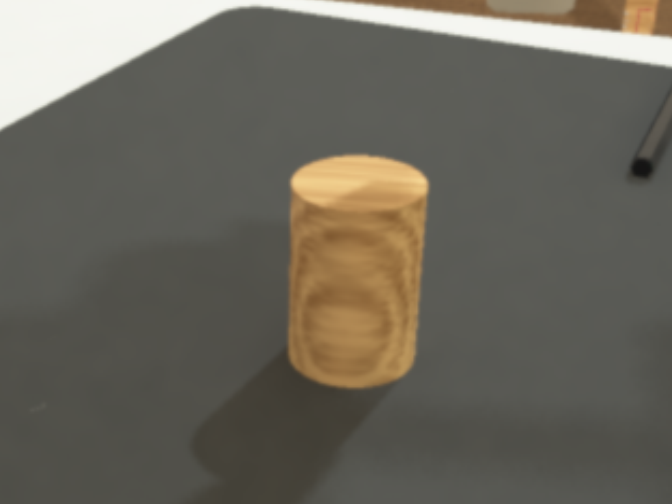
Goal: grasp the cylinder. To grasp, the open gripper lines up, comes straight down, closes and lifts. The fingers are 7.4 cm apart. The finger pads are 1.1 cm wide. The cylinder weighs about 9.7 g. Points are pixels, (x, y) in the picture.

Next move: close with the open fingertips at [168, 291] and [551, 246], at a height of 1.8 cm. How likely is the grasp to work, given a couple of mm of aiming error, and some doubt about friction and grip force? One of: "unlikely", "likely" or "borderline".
likely
